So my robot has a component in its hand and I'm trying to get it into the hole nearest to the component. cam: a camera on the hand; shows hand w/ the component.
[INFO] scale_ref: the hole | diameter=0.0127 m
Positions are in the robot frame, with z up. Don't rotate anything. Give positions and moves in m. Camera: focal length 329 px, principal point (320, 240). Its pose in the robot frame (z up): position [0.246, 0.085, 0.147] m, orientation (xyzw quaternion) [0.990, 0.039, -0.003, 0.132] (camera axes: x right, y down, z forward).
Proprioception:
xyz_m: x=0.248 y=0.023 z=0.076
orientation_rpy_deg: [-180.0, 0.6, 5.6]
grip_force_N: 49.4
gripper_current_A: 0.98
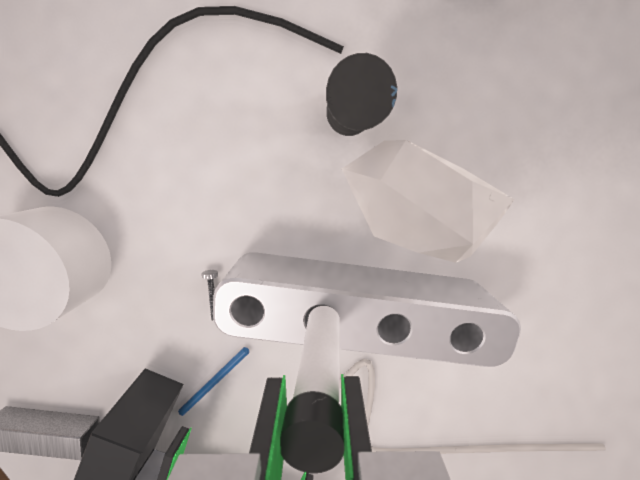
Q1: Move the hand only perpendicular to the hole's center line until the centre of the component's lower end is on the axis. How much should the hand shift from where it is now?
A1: x=-0.001 y=-0.001 z=0.000
